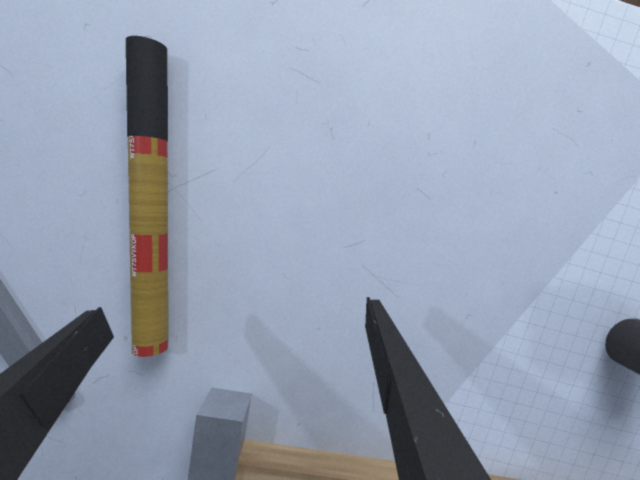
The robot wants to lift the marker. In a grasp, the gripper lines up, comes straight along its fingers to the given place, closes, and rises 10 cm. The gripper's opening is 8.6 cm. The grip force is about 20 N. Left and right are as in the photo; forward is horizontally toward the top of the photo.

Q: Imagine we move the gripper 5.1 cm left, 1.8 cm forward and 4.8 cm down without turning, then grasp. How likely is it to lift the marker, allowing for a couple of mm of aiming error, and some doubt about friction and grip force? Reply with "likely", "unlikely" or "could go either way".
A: likely

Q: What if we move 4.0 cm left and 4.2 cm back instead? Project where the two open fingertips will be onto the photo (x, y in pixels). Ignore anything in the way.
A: (3, 438) and (250, 427)

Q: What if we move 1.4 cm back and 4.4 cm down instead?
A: (170, 315) and (350, 308)

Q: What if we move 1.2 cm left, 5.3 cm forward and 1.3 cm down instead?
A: (85, 164) and (329, 156)

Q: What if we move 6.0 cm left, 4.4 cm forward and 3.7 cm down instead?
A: (13, 191) and (214, 184)

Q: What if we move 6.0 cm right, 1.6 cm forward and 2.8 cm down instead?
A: (292, 259) and (497, 252)
